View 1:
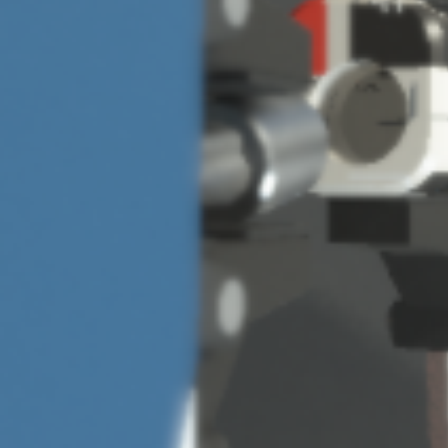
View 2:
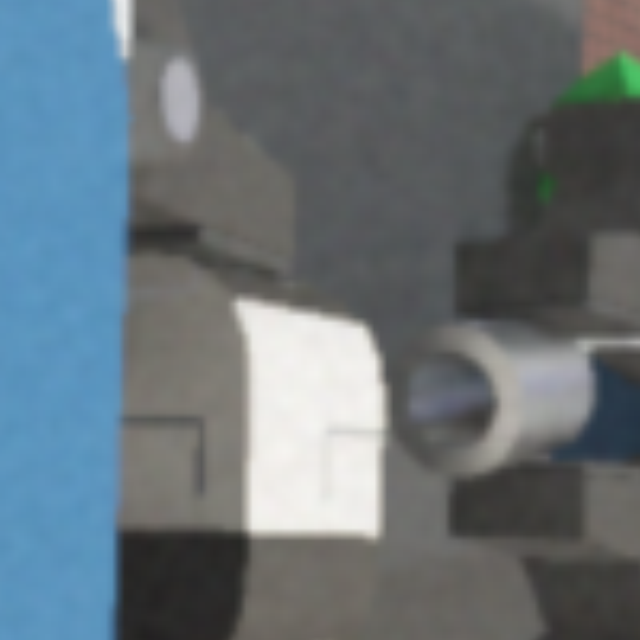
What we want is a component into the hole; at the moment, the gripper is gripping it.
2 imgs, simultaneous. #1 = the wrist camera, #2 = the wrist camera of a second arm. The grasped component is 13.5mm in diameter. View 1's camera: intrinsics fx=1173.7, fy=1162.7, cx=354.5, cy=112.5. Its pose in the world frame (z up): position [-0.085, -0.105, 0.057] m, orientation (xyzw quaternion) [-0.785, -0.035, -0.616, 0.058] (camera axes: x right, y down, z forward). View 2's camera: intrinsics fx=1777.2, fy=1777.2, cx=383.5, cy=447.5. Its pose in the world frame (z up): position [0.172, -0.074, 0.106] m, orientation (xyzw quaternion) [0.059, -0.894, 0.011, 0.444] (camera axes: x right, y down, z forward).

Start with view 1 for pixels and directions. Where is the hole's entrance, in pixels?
(357, 113)
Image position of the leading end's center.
(274, 143)
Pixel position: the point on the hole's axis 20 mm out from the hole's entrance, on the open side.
(303, 103)
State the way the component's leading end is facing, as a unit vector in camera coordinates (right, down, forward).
[0.35, -0.11, 0.93]
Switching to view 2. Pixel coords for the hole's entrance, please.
(249, 445)
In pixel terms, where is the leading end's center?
(453, 401)
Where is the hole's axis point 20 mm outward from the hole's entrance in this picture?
(388, 458)
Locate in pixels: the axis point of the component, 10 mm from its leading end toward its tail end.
(503, 391)
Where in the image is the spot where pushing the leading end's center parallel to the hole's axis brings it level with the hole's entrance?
(257, 371)
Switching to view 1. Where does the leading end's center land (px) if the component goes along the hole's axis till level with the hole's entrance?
(361, 151)
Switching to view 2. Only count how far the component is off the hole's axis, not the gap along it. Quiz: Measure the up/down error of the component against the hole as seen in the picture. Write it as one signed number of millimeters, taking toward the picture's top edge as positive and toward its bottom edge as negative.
+5.5 mm
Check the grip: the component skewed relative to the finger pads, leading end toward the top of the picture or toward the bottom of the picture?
down
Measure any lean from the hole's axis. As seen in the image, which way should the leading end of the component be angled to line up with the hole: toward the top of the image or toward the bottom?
top
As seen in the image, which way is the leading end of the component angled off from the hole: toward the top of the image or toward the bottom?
bottom
